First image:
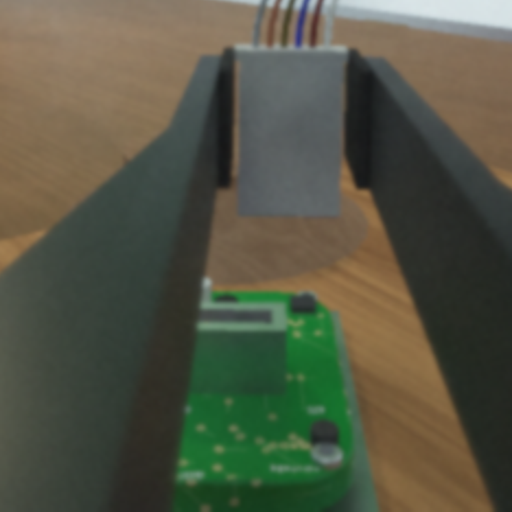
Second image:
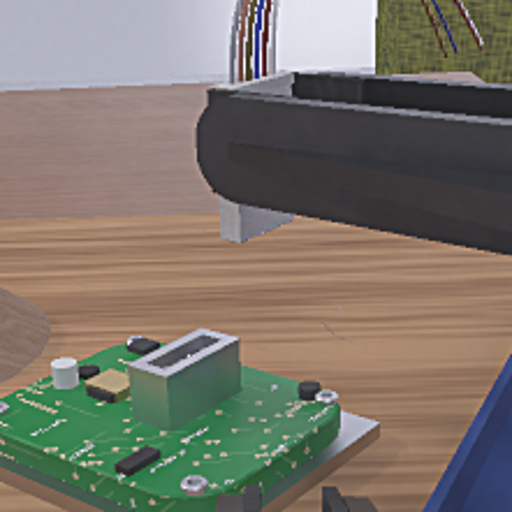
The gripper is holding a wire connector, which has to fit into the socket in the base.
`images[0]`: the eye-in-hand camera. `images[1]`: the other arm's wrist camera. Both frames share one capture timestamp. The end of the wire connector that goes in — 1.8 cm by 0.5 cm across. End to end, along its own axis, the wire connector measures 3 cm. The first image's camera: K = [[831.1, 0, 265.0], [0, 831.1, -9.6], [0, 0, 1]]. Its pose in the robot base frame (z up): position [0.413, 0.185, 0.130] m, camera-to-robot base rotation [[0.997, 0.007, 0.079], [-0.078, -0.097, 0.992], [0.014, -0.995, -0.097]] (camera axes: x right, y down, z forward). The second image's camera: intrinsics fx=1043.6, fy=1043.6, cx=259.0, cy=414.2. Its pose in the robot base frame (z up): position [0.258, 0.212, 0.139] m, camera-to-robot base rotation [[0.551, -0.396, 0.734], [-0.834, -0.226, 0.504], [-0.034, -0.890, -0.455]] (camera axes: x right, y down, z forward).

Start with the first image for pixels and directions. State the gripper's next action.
Shift the wire connector 11 mm left and 12 mm farther from the camera. Then slide it straight in.
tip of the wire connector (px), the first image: (288, 212)
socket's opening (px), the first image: (225, 315)
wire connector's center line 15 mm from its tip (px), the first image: (289, 130)
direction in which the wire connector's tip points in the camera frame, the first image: [-0.01, 1.00, 0.10]
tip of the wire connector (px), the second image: (258, 230)
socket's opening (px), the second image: (184, 351)
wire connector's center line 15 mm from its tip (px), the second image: (255, 156)
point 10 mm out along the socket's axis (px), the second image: (181, 307)
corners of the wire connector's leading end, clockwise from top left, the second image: (220, 240), (274, 217), (293, 221), (240, 244)
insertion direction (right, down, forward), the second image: [0.03, 0.89, 0.45]
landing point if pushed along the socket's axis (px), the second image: (262, 345)
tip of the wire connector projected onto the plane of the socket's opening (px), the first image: (285, 349)
